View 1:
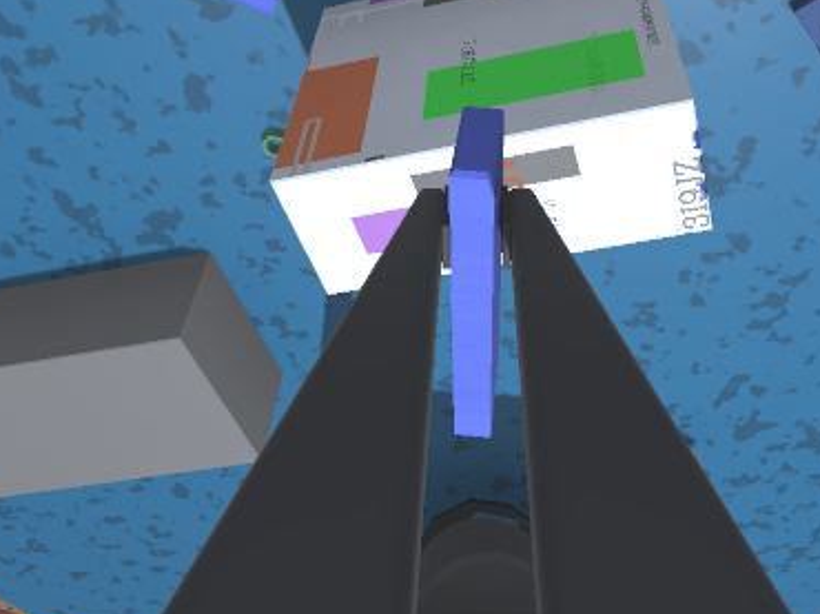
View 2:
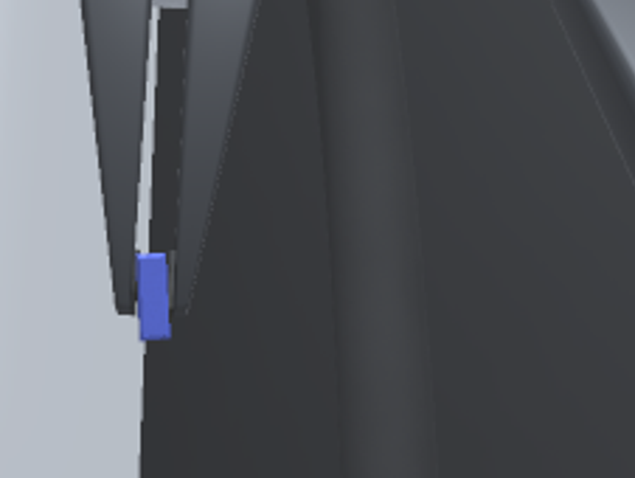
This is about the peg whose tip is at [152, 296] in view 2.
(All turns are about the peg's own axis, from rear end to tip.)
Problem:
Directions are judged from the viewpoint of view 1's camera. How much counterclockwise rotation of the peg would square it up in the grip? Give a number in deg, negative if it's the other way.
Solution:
6
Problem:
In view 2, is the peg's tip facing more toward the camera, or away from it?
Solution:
toward
